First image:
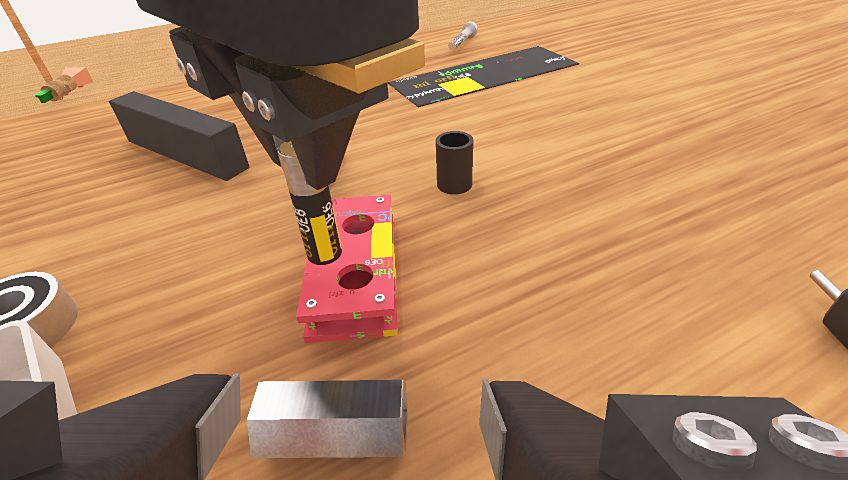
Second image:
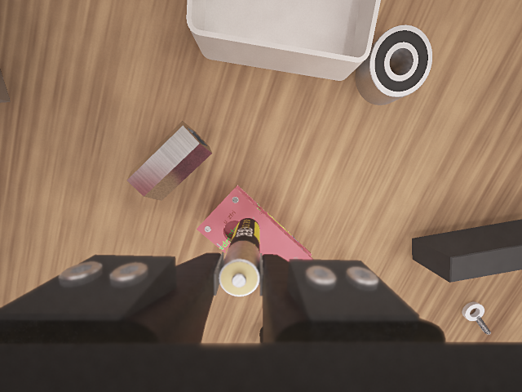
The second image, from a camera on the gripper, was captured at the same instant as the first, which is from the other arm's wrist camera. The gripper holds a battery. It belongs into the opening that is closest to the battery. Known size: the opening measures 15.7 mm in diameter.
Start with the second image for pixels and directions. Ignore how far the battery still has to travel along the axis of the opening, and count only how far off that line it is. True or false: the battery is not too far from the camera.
True

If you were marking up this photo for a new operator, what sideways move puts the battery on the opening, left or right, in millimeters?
Left, 7.7 mm

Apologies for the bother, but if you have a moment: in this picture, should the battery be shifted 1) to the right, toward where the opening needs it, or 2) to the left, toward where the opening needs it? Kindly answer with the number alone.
2

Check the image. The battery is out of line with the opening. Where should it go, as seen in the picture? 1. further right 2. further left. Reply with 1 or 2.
2
